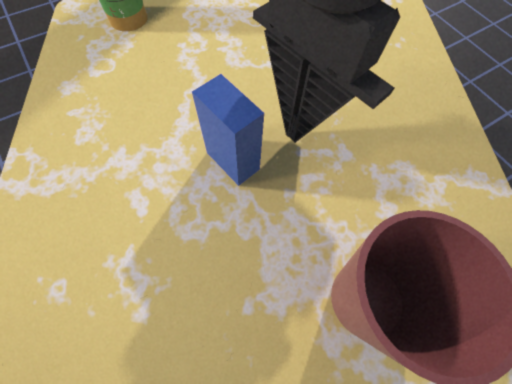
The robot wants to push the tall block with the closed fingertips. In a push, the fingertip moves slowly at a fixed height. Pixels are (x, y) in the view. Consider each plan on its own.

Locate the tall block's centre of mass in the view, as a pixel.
(230, 136)

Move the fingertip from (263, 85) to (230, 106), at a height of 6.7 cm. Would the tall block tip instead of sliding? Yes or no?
Yes

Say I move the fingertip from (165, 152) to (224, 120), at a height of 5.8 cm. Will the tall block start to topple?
Yes
